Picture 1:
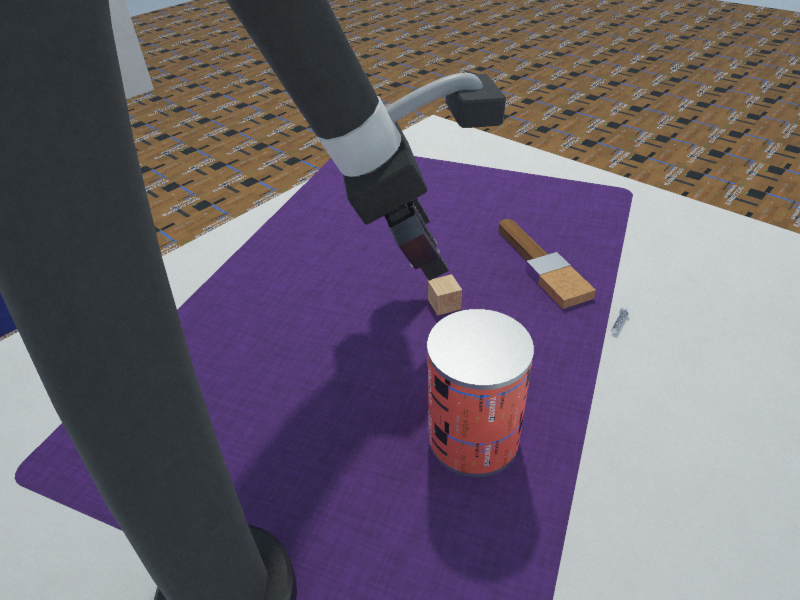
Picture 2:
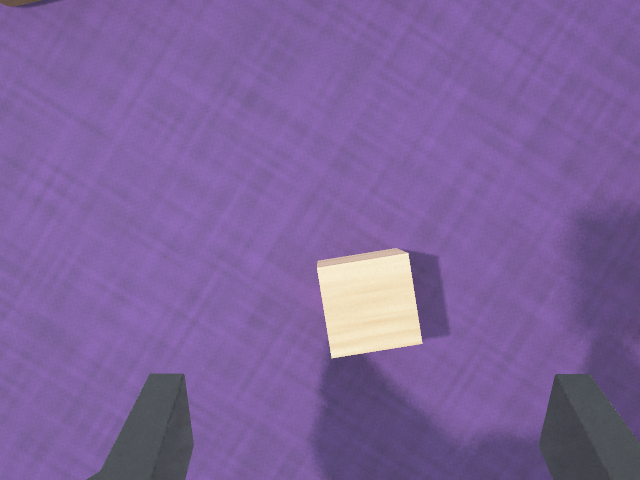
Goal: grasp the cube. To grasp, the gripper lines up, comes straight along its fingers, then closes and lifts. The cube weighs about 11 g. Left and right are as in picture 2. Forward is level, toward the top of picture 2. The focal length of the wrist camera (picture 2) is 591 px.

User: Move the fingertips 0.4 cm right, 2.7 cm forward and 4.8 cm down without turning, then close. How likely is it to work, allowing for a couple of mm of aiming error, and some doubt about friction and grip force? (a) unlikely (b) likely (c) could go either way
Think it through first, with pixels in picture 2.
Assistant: Open fingertips: (239, 264) and (498, 264)
Their height above the table: 2.4 cm
Way in: clear.
The fingers overlap it by 0.7 cm from their tips.
Width at the pads: 2.7 cm
Once gripped, the pads press on it about 5° from head-on.
Weight: about 11 g
Center of mass: (366, 299)
The pads can hold that.
Answer: b

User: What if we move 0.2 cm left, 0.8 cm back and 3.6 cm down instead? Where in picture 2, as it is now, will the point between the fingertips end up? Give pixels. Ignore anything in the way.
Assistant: (350, 396)

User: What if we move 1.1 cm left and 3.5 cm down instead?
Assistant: (315, 368)

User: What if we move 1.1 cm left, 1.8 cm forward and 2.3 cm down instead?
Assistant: (314, 307)
